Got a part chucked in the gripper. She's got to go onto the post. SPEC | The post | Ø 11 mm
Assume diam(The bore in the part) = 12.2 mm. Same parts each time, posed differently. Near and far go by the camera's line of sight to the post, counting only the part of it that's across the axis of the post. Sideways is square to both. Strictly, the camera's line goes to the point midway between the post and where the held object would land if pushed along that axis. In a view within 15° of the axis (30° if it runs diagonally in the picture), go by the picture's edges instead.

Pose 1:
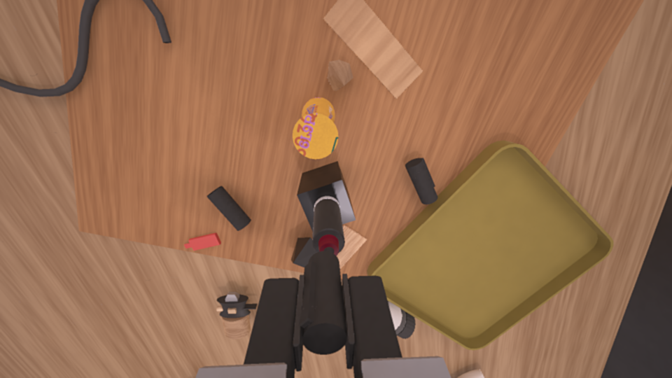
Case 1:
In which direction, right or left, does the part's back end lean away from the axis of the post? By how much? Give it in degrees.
0°
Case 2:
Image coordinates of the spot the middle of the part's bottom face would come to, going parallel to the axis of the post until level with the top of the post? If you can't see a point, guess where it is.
(323, 257)

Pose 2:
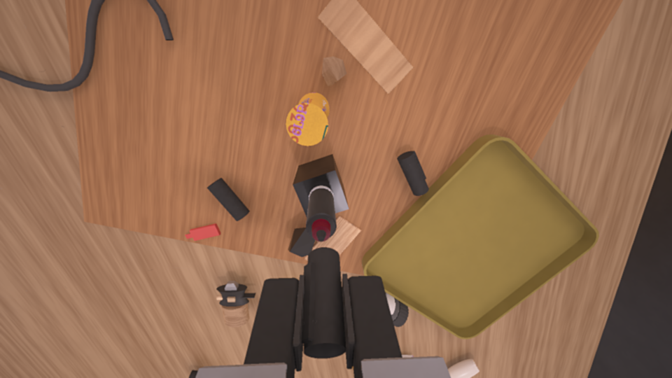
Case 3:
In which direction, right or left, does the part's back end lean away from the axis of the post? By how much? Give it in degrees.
0°
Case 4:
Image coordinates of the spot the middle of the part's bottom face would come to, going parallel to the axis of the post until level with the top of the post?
(323, 237)

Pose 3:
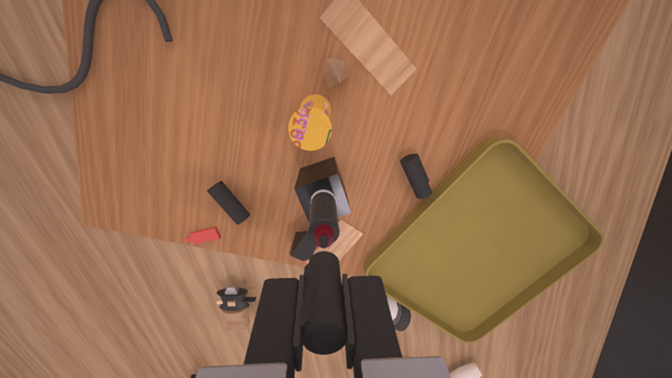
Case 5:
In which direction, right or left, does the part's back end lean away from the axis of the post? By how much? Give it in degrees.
0°
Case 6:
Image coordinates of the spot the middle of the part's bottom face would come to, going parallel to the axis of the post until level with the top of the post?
(323, 248)

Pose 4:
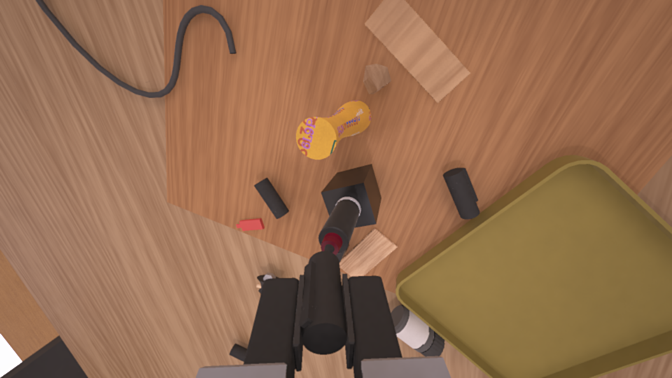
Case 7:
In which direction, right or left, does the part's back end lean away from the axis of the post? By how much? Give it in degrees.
16° right
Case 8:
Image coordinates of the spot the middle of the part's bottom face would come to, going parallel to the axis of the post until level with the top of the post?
(329, 250)

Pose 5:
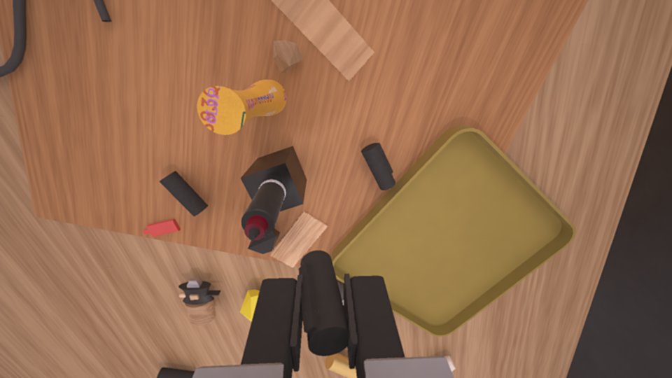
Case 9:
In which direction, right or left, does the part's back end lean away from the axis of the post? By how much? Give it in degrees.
8° right
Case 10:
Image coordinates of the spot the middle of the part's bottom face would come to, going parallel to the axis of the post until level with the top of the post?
(316, 250)

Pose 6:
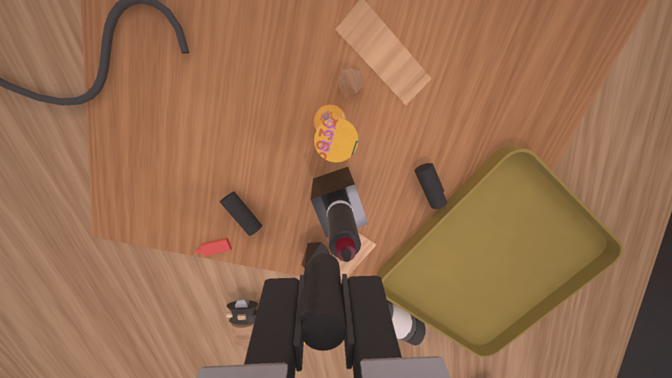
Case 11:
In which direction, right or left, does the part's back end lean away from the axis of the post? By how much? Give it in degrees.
0°
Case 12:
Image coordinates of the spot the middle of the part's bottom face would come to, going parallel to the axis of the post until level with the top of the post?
(324, 260)

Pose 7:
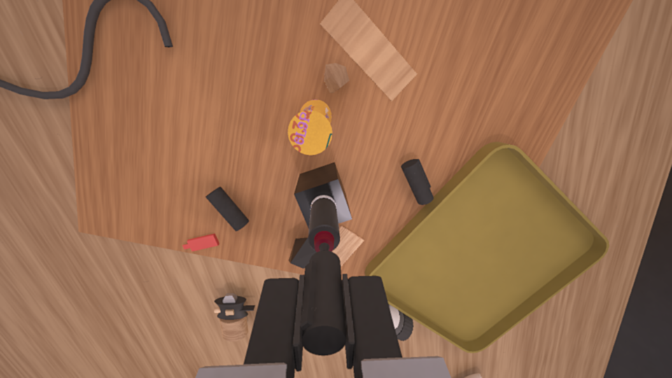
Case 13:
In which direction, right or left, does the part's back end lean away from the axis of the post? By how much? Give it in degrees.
1° left
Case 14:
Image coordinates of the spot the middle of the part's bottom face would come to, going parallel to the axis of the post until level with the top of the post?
(324, 253)

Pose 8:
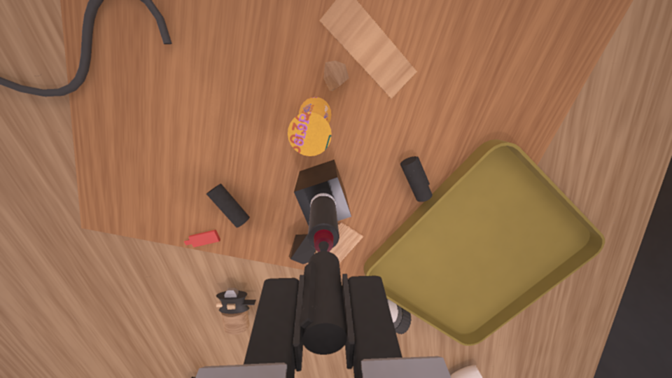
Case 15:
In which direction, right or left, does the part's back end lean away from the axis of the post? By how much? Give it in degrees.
0°
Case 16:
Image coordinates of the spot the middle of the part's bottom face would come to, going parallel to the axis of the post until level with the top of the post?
(323, 251)
